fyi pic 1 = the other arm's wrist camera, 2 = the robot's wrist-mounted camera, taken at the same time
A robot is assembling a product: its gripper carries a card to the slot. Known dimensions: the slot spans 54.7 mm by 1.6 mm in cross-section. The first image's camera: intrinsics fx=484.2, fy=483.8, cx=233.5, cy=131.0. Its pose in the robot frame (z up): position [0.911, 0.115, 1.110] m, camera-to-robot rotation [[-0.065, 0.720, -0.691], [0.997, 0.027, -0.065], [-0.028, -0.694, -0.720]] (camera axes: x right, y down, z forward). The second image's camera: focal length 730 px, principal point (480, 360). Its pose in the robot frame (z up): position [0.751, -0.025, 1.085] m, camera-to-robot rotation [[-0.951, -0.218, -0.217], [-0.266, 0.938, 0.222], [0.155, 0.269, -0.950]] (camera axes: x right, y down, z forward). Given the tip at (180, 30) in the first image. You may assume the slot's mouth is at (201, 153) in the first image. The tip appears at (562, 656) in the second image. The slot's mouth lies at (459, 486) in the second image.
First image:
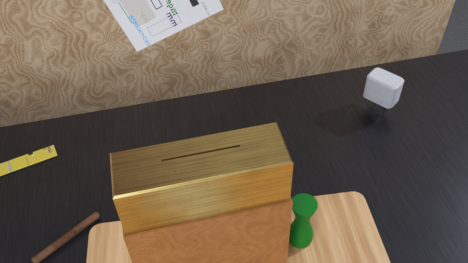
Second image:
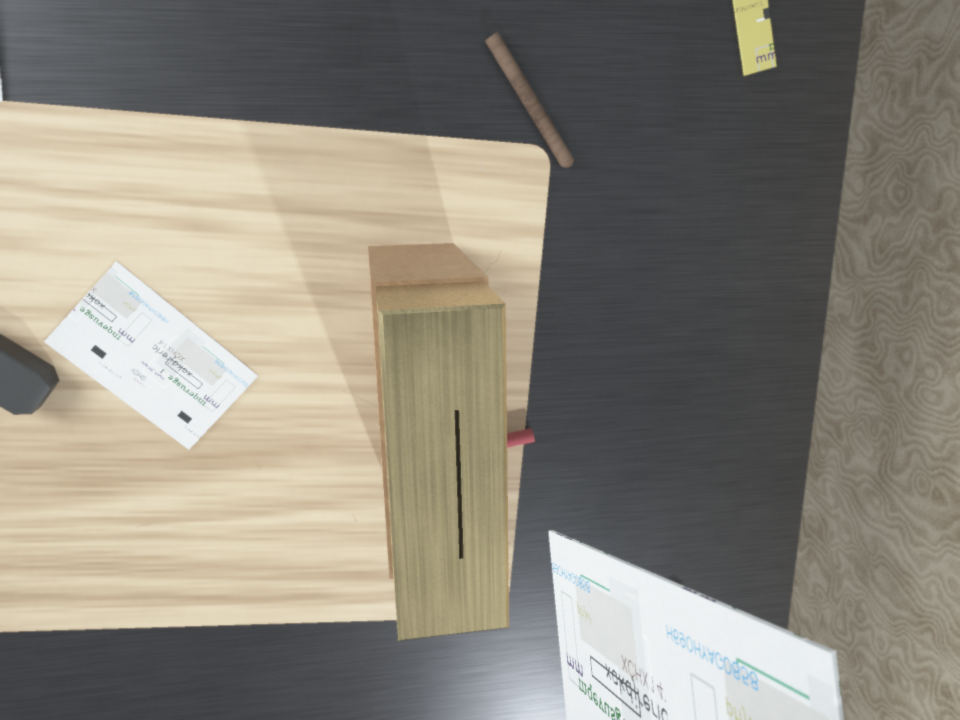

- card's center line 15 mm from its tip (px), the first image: (167, 8)
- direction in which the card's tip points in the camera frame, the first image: [0.38, 0.67, 0.64]
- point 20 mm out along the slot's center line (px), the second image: (467, 514)
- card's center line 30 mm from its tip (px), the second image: (623, 709)
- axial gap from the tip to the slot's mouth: 93 mm
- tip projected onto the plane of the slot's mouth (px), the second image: (490, 476)
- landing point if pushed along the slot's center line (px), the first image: (194, 142)

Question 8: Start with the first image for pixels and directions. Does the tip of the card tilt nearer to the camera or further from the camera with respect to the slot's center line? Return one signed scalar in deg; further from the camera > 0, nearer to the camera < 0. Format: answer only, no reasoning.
-5

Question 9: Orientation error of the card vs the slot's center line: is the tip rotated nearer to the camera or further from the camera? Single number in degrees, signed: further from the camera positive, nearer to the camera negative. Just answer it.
-5

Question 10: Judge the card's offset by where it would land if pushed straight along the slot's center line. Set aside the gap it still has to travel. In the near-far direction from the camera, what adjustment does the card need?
Move it nearer the camera.

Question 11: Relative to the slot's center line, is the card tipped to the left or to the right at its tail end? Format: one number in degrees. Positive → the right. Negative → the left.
-20

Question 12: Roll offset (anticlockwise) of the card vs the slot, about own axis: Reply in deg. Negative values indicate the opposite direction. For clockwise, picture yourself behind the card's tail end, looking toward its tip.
0
